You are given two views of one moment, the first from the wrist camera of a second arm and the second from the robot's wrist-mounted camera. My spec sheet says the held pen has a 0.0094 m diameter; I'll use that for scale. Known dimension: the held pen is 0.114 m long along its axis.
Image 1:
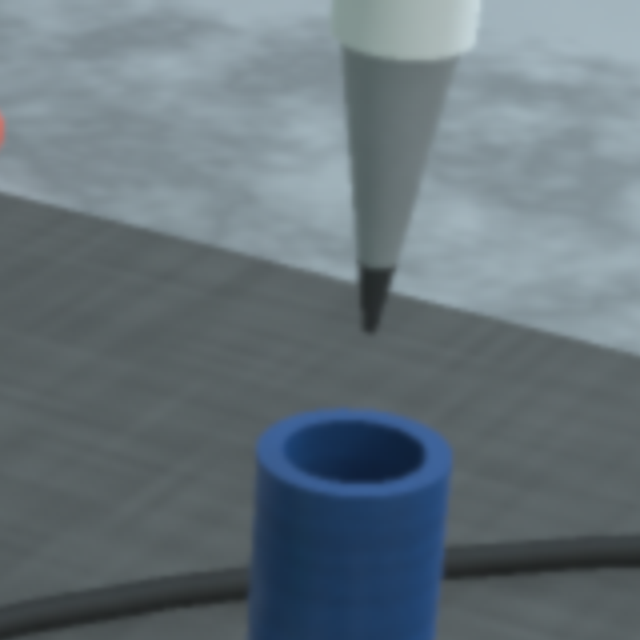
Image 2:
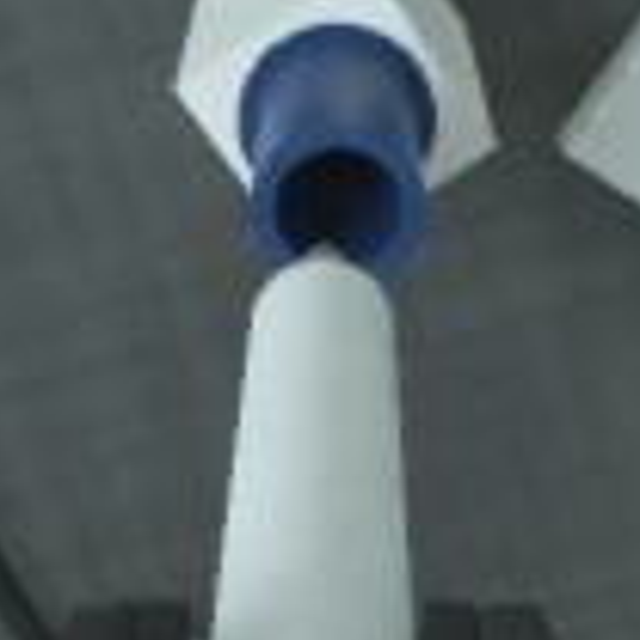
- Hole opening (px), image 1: [354, 451]
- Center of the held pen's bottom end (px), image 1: [369, 330]
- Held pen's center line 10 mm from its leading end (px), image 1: [385, 188]
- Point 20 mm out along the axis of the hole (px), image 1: [375, 168]
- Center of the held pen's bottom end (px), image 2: [325, 247]
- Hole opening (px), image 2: [338, 209]
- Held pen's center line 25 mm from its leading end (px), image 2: [321, 350]
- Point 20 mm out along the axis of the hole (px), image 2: [340, 290]
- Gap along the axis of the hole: 8.4 mm
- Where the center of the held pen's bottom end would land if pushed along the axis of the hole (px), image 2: [324, 214]
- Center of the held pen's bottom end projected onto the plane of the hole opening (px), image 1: [360, 445]
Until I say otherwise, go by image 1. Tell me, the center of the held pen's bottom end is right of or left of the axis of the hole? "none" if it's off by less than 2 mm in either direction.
none
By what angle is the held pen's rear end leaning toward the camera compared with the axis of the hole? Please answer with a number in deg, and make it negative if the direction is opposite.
+0.9
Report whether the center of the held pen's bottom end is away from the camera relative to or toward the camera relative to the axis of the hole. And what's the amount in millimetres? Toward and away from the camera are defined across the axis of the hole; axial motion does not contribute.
1.1 mm away
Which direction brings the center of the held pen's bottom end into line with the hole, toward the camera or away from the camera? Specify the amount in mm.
1.1 mm toward
